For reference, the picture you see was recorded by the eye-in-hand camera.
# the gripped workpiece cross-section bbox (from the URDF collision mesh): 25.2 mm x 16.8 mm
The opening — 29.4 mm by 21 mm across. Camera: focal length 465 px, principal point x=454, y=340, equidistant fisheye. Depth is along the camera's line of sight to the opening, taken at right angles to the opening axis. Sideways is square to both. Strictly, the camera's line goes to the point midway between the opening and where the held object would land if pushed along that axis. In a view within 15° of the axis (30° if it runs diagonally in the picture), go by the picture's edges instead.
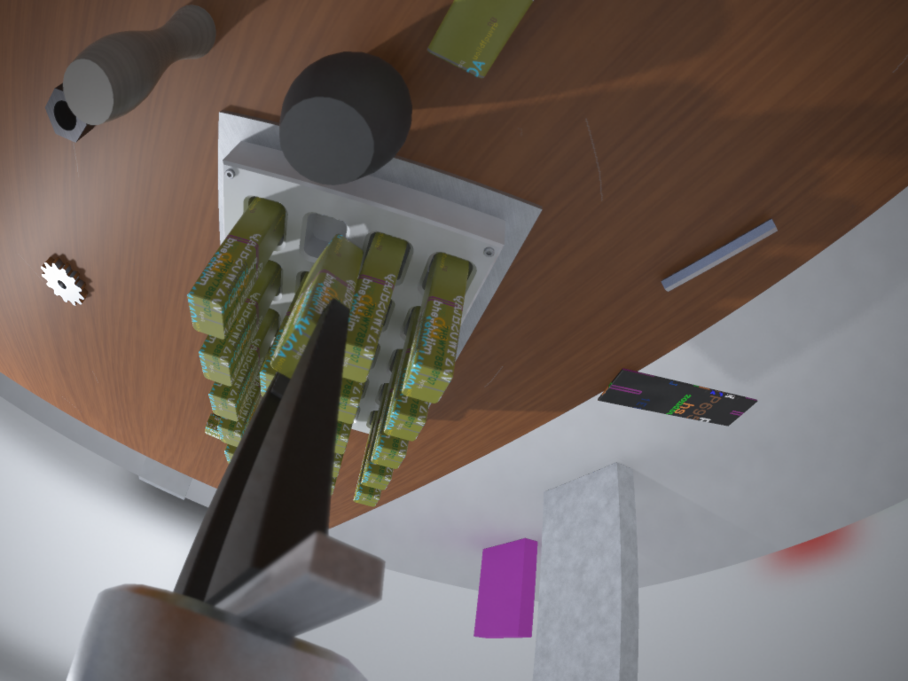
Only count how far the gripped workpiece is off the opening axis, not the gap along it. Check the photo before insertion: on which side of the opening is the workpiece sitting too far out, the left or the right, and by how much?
The right, 10.3 mm

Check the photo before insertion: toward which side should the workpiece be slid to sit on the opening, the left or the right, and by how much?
The left, 10.3 mm

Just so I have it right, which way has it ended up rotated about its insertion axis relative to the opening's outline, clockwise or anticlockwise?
Clockwise

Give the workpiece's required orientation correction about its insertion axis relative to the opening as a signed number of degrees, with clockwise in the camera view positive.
-22.2°

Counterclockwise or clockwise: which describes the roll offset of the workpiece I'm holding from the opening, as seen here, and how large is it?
Clockwise, 22.2°.

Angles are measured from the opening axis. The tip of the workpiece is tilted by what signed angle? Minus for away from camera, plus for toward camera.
-21.2°
